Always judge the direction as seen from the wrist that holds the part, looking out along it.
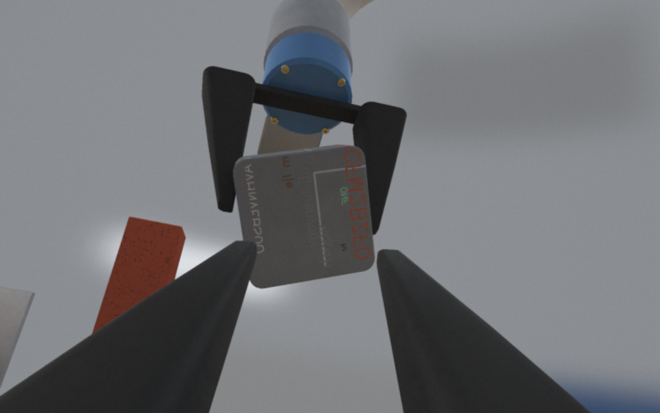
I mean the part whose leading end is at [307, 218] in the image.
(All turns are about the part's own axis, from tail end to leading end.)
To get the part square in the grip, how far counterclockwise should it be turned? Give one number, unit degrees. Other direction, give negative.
+18
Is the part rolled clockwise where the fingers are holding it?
yes
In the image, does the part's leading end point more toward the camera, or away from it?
toward
